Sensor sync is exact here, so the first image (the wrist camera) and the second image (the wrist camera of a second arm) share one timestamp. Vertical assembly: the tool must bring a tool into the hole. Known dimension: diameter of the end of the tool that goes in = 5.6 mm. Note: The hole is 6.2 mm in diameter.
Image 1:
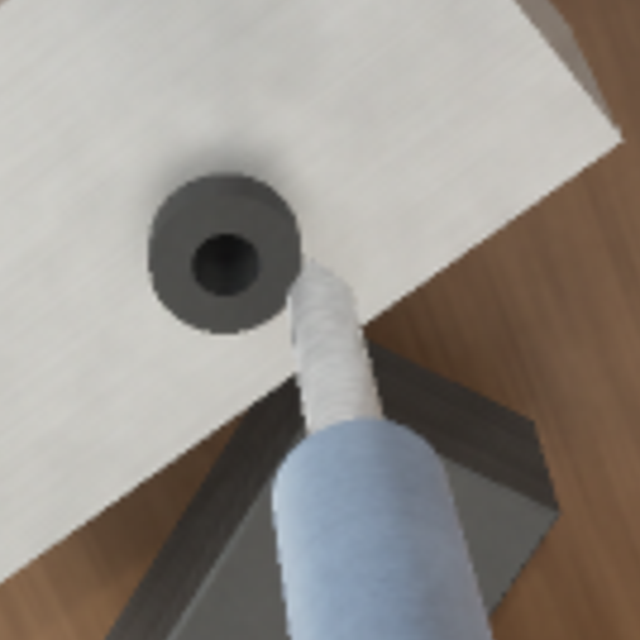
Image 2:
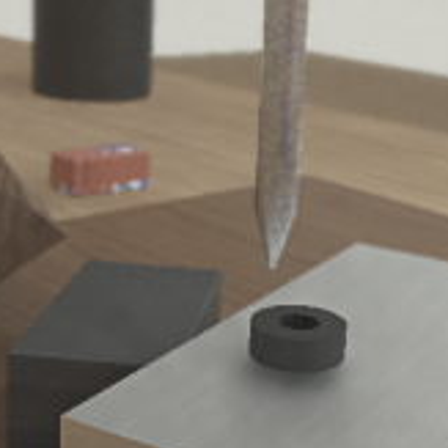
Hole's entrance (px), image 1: (225, 265)
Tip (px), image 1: (311, 263)
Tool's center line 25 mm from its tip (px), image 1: (339, 396)
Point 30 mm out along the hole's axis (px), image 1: (233, 434)
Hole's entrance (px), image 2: (298, 321)
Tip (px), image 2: (272, 267)
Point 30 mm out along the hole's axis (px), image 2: (312, 114)
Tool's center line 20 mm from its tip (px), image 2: (280, 120)
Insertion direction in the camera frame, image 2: [-0.06, 0.97, 0.23]
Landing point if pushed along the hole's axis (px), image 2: (267, 340)
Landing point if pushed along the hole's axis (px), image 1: (305, 212)

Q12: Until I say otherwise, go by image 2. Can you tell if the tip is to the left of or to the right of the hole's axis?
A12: Left

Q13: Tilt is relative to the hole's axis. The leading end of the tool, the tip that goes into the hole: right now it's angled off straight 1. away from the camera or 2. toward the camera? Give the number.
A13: 1

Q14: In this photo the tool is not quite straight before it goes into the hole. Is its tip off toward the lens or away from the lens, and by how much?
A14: Away from the lens, 3°

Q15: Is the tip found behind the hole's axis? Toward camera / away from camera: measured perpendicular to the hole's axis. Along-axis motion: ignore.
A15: No

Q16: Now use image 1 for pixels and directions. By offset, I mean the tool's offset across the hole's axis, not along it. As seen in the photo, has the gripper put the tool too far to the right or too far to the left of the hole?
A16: It has put it too far to the right.
